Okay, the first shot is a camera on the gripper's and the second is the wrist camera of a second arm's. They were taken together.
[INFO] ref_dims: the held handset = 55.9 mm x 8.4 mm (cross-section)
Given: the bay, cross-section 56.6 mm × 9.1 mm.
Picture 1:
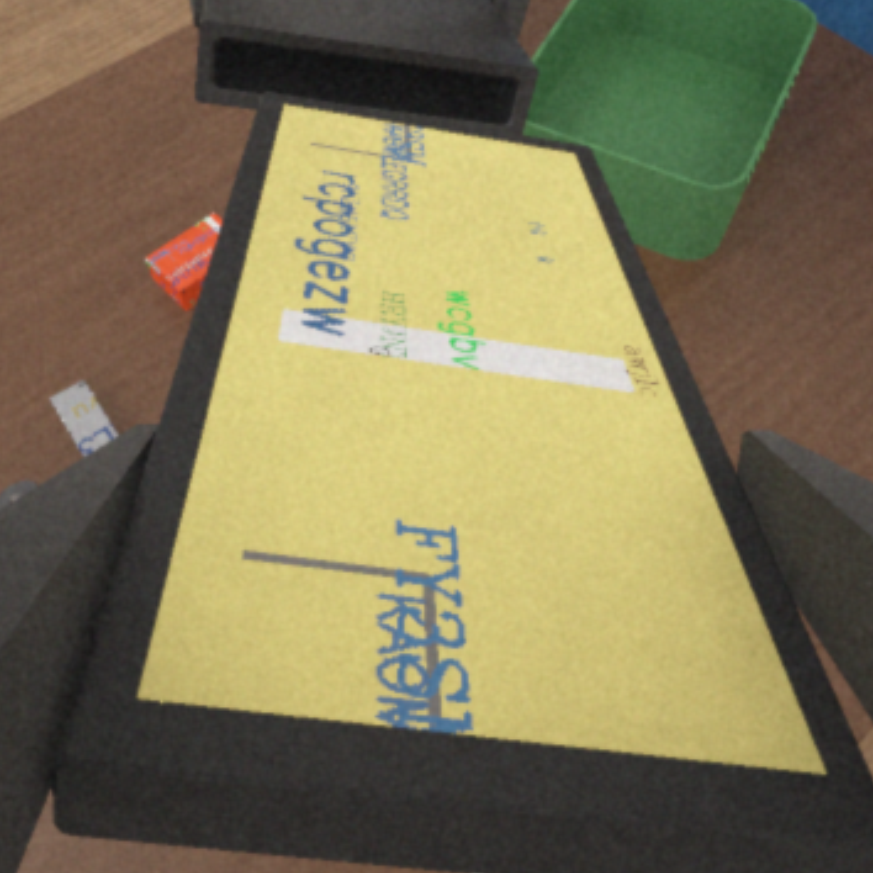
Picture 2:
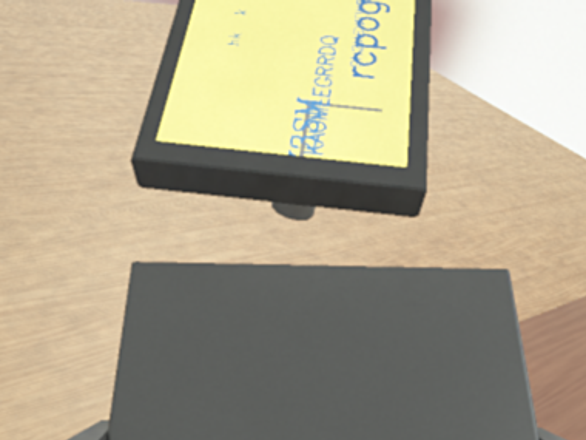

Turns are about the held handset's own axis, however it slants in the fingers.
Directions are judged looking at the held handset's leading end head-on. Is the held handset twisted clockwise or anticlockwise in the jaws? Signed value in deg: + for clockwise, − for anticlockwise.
-9.3

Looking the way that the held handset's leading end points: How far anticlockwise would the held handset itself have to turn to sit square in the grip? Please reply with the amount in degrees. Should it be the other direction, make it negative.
9.3
